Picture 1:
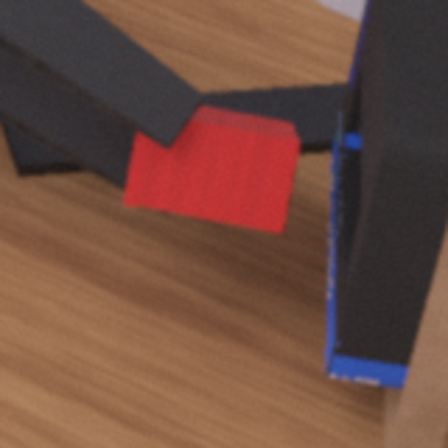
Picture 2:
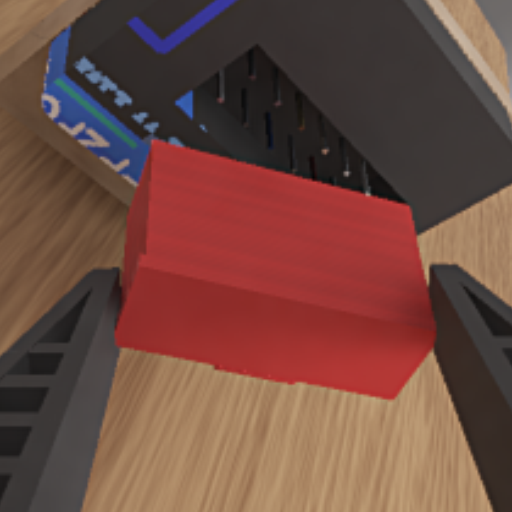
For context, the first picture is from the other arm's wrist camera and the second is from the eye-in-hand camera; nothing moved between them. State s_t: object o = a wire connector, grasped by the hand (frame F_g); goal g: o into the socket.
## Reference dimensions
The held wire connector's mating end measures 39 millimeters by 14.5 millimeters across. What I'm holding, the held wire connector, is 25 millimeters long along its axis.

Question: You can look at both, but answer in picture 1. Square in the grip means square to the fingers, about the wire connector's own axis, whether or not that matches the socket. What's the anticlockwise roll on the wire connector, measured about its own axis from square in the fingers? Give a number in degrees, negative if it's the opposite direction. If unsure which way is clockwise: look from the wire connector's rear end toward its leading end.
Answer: -20

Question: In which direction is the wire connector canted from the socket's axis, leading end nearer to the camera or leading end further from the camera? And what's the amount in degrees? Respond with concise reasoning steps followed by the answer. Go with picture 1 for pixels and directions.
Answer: If it were straight, the wire connector would be seen about 86° from end-on
It's seen about 87° from end-on
Its rear end leans 87 - 86 = 1° further from the camera, so its leading end points nearer to the camera
Answer: 1° nearer

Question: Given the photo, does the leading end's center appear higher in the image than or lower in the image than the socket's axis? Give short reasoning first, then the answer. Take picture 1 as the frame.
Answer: Leading end at (288, 174), socket at (353, 168)
Gap along the axis ≈ 9.9 mm
Pushed straight in, it lands at (347, 184)
Its miss has a component of 16.5 px toward the bottom of the picture
Scale that way ≈ 6.1 px/mm
Offset = 16.5 / 6.1 = 2.7 mm
Answer: Lower

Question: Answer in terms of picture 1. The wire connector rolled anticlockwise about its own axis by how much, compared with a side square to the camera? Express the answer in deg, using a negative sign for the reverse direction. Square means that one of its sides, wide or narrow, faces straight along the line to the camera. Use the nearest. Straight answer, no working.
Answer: -5

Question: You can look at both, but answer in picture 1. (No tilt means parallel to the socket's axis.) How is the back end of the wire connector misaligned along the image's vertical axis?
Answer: Tilted up

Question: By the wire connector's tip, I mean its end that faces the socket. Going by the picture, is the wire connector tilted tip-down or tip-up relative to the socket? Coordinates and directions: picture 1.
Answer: tip-down

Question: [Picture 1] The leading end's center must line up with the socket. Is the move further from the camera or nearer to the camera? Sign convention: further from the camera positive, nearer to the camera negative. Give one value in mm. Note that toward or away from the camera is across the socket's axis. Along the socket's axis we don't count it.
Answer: -4.7

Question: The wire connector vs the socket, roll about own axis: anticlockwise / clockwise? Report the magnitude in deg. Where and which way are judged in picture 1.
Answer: 32° anticlockwise
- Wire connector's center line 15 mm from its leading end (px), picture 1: (199, 157)
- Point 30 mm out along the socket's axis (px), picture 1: (171, 140)
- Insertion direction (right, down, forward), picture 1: [0.99, 0.15, -0.03]
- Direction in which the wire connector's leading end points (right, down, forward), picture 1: [0.98, 0.19, -0.05]
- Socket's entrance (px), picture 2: (298, 156)
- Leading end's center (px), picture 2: (268, 209)
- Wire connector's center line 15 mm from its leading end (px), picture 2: (273, 282)
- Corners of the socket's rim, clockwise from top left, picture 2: (174, 102), (257, 43), (408, 204), (331, 247)
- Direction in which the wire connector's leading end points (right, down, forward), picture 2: [-0.03, -0.73, 0.68]
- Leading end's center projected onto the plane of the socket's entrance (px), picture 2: (264, 164)

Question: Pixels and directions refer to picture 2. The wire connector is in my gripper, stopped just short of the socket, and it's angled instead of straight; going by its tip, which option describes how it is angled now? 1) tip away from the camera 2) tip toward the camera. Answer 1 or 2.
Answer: 1

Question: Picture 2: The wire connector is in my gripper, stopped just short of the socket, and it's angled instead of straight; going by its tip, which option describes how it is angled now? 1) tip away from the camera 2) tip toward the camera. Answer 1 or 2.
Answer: 1
